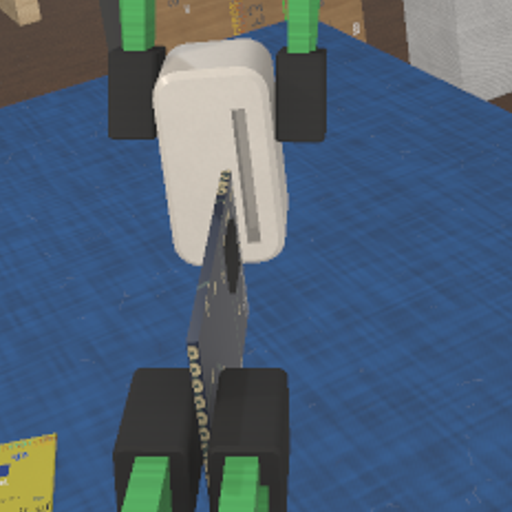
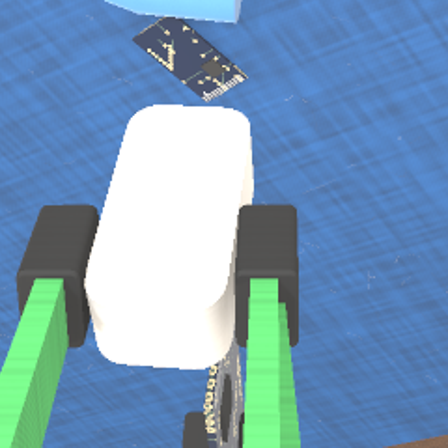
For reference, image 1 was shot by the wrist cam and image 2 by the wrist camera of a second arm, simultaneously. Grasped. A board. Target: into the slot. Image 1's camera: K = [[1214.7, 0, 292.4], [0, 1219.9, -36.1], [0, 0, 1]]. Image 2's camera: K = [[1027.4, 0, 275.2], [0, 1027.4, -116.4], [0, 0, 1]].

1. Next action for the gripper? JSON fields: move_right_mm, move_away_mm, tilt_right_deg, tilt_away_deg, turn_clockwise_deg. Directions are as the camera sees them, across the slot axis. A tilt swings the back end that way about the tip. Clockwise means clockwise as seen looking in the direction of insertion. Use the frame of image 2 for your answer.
{"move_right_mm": 0.1, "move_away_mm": 0.0, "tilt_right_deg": 0, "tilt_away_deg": 0, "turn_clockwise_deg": 0}
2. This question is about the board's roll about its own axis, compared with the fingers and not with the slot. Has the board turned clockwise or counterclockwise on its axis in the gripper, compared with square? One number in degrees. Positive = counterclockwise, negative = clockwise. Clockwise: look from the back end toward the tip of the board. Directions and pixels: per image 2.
+4.5
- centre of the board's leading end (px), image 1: [235, 241]
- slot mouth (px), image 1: [246, 177]
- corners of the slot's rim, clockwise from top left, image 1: [231, 109], [244, 108], [261, 242], [247, 243]
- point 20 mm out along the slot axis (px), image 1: [238, 229]
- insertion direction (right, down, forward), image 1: [0.04, -0.29, 0.96]
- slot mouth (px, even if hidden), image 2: [211, 253]
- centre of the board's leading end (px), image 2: [219, 335]
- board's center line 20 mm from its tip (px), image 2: [225, 395]
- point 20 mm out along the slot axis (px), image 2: [218, 322]
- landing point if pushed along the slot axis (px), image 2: [210, 253]
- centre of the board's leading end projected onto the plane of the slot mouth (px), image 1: [245, 177]
